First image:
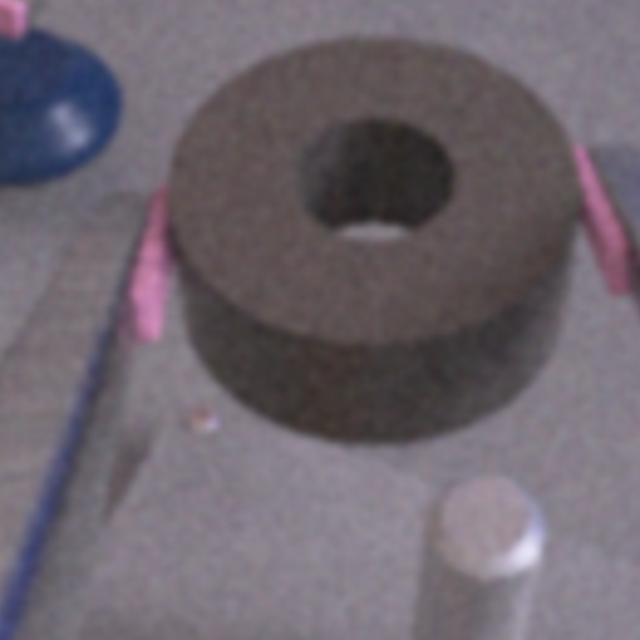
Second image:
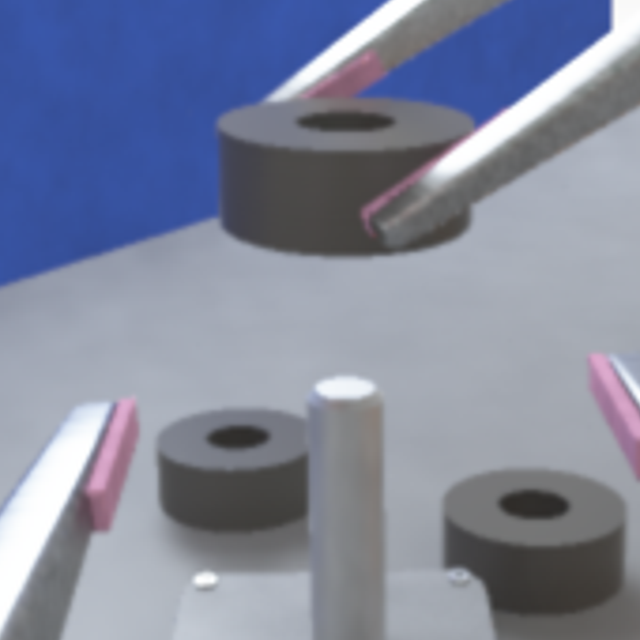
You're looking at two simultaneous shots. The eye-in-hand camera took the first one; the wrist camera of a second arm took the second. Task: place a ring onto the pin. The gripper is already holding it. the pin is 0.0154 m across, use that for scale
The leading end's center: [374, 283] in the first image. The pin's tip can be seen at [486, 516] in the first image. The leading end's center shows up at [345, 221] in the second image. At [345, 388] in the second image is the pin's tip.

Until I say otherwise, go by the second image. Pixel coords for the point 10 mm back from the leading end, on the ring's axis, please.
[345, 166]
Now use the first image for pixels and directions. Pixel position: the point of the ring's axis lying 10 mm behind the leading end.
[374, 226]
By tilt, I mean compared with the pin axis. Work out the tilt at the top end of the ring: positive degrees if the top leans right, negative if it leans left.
-2°
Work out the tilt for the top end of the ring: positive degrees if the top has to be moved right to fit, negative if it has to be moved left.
+2°
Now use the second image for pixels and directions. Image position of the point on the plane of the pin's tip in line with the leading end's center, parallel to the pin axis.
[348, 419]
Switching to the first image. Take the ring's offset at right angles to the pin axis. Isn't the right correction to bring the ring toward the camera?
Yes
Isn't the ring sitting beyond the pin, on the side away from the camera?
Yes
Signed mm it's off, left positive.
16.7 mm
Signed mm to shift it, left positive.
-16.7 mm
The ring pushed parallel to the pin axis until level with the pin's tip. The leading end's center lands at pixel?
[362, 468]
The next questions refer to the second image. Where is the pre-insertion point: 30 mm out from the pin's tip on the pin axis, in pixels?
[343, 241]
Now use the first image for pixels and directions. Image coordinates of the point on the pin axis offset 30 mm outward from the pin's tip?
[508, 376]
